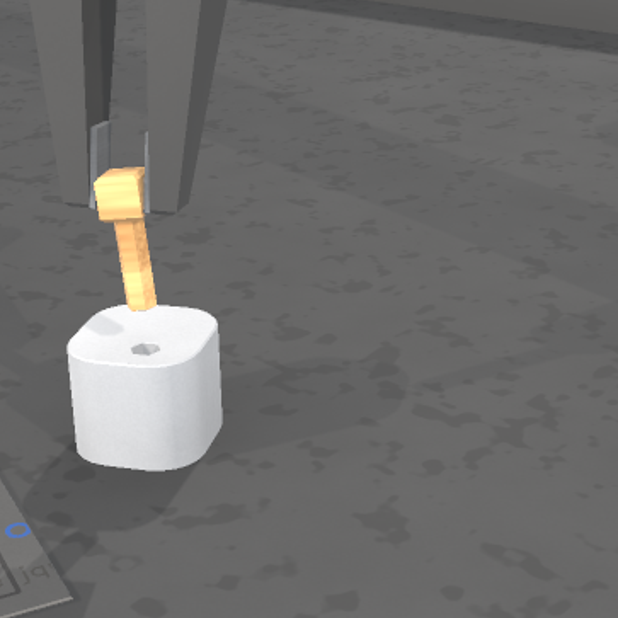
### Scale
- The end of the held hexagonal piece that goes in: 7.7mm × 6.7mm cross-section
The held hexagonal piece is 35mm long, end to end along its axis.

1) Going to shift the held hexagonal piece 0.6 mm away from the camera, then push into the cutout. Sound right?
Not yet. Tilt the held hexagonal piece's back end 5 degrees right and 5 degrees toward the camera, pivoting on its tip. Twist it 4 degrees clockwise, as seen from its back end. Then make that move, and push it straight in.
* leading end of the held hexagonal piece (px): (142,306)
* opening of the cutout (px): (145,348)
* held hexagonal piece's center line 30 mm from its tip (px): (124,190)
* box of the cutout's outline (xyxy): [131, 342, 159, 354]
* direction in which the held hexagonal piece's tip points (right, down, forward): [0.13, 0.93, 0.33]
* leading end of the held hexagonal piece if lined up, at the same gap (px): (142,305)
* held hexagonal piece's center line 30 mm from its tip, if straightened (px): (134,192)
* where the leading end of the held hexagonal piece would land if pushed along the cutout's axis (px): (145,349)
